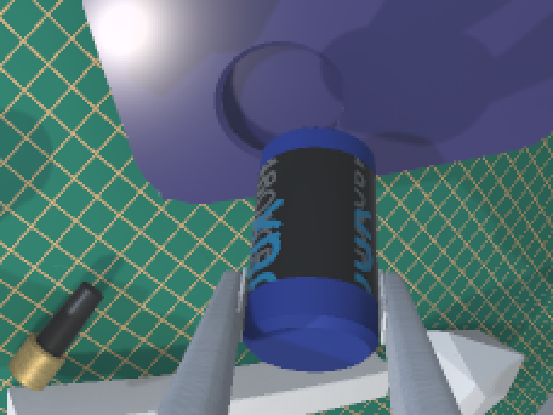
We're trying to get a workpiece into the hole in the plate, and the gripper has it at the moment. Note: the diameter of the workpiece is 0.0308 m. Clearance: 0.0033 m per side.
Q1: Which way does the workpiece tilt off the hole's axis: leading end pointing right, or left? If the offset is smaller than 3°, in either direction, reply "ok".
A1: ok
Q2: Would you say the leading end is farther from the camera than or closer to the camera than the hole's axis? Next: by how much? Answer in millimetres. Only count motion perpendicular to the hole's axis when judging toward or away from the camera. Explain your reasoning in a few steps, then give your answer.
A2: Leading end at (317, 159), hole at (281, 104)
Gap along the axis ≈ 29.6 mm
Pushed straight in, it lands at (318, 109)
Its miss has a component of 2.9 px farther from the camera
Scale that way ≈ 2.94 px/mm
Offset = 2.9 / 2.94 = 1.0 mm
Final answer: 1.0 mm farther
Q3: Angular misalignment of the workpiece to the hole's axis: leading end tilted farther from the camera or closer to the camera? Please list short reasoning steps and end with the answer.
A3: If it were straight, the workpiece would be seen about 30° from end-on
It's seen about 52° from end-on
Its tail end leans 52 - 30 = 22° farther from the camera, so its leading end points closer to the camera
Final answer: closer
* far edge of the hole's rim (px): (279, 157)
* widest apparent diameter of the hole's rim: 122 px
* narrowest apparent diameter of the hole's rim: 109 px
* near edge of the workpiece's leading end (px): (320, 126)
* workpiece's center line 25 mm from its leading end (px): (314, 238)
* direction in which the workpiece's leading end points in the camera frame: [0.04, -0.71, 0.70]
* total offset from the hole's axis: 11.2 mm
